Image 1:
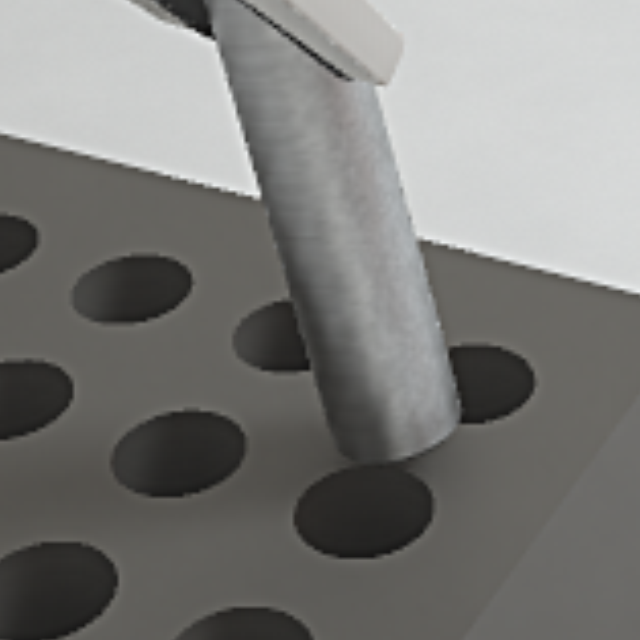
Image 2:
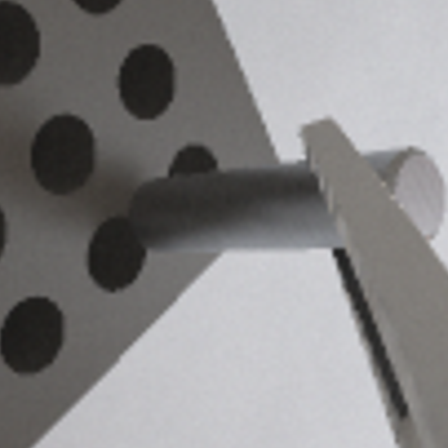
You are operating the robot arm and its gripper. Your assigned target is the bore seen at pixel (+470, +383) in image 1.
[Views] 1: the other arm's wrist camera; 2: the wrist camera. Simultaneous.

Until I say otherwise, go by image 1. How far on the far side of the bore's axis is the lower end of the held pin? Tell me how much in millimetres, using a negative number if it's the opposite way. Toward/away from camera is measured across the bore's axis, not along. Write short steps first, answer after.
Image 1: tip at [400, 433], bore at [470, 383]
Image 2: tip at [156, 216], bore at [193, 179]
Let g be the gap along the axis, d the offset away from image 1's camera, and s the offset to the right in image 1
s ≈ -7.2 mm
In image 1 it looks -4.2 mm out along the axis: 0.8 g + 0.6 d + 0.01 s = -4.2
In image 2 it looks 7.1 mm across the axis (down is positive): -0.97 d + 0.25 s = 7.1
Solving: g = 1.7 mm, d = -9.2 mm
Answer: -9.2

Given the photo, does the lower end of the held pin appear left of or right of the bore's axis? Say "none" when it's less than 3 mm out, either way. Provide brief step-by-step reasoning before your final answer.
Tip at [400, 433], bore at [470, 383]
Gap along the axis ≈ 1.8 mm
Pushed straight in, it lands at [401, 448]
Its miss has a component of 73.6 px left
Scale that way ≈ 10.26 px/mm
Offset = 73.6 / 10.26 = 7.2 mm
Answer: left

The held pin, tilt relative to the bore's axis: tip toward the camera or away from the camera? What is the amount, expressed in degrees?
toward, 8°

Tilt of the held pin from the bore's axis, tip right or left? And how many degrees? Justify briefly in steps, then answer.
Tip at [400, 433]
30 mm back along its center line: [321, 153]
If it were straight, that would be at [377, 165]
The difference has a component of 56.0 px left
At about 11.13 px/mm, that's 56.0 / 11.13 = 5.0 mm
Its rear end leans asin(5.0 / 30) = 10° that way, so its tip points right
Answer: right, 10°
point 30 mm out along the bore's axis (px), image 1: [453, 124]
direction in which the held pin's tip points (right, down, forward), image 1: [0.22, 0.92, 0.32]
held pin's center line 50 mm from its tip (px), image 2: [380, 199]
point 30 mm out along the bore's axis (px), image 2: [327, 201]
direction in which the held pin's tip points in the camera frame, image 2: [-0.55, 0.03, 0.83]
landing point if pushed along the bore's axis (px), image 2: [149, 214]
